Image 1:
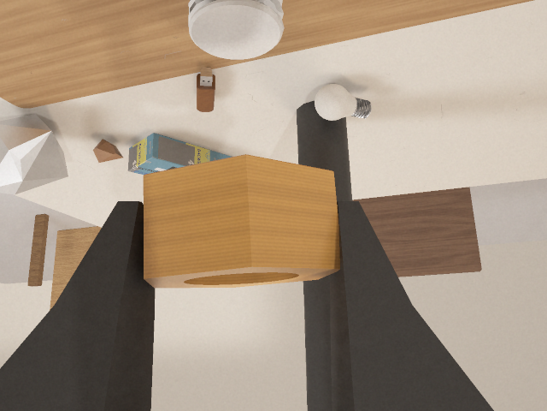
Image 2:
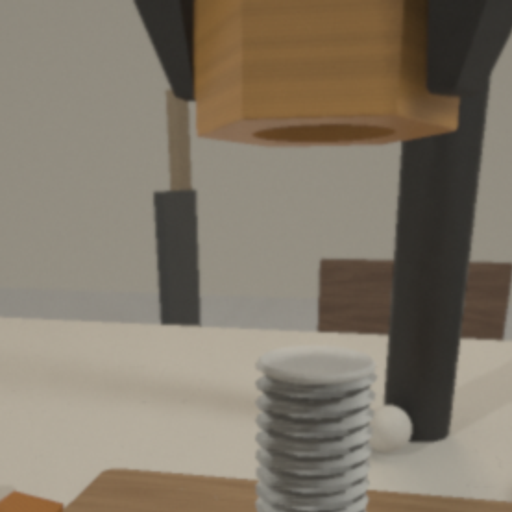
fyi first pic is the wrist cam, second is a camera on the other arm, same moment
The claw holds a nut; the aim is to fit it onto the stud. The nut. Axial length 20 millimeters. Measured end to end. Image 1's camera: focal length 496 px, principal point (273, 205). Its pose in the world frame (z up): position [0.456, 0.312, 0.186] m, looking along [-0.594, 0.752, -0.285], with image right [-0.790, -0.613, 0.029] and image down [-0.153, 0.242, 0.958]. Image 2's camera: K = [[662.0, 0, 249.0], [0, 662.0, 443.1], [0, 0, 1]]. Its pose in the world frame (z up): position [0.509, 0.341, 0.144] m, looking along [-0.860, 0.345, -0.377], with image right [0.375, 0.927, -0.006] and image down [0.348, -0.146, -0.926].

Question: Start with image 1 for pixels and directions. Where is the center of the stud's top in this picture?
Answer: (236, 34)

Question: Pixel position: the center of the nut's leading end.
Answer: (237, 187)

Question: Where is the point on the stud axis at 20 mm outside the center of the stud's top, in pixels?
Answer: (236, 108)

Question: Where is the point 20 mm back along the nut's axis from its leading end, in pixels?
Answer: (241, 277)

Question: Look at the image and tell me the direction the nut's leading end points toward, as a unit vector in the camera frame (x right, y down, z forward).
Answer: [-0.06, -0.97, 0.23]

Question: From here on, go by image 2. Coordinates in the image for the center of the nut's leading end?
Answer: (323, 134)

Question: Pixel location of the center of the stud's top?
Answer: (316, 358)

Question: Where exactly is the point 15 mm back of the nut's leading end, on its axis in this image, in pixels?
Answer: (325, 34)

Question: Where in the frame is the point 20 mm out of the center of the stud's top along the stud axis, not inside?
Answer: (319, 252)

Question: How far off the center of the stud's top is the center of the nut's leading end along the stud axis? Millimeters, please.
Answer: 40 mm

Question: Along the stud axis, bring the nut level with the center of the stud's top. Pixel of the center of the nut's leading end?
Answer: (315, 359)

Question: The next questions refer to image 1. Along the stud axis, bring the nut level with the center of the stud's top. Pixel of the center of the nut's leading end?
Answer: (236, 34)

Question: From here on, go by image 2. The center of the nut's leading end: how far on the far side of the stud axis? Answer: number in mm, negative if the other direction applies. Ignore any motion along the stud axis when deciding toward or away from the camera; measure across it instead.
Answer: 0

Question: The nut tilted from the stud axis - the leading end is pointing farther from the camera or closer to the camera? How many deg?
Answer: Closer, 4°

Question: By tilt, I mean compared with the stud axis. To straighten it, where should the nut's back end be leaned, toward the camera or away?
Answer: It should be leaned toward the camera.

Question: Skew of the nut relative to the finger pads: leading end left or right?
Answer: Right

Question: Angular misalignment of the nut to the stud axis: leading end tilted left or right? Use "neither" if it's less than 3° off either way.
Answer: neither

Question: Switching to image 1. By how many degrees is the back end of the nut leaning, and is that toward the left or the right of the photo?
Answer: 2°, toward the right.

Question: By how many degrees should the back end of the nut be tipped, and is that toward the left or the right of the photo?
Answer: 2°, toward the left.
